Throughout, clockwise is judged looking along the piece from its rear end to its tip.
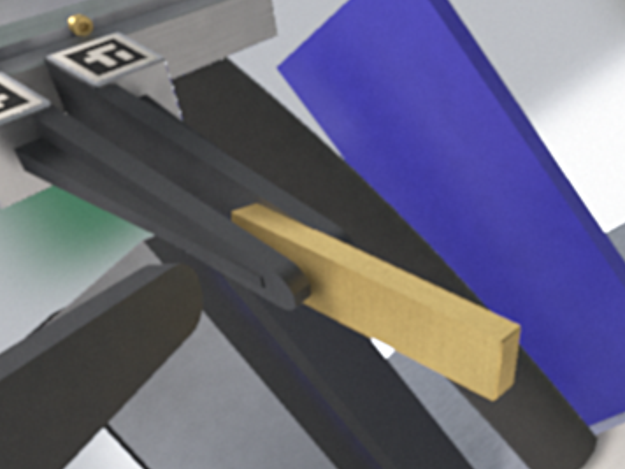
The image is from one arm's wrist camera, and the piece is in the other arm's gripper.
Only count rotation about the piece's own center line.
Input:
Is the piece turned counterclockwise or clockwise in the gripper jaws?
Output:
counterclockwise
